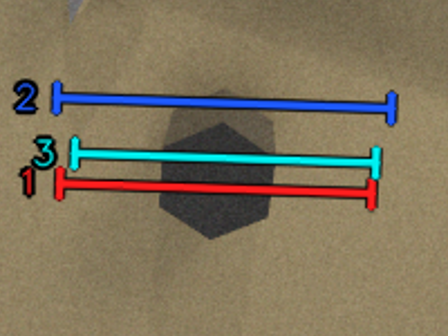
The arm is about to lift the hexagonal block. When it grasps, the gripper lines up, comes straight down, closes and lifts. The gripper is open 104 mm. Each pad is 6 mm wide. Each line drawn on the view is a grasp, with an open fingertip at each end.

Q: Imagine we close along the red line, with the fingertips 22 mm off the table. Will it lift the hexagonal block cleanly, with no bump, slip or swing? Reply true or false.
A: true
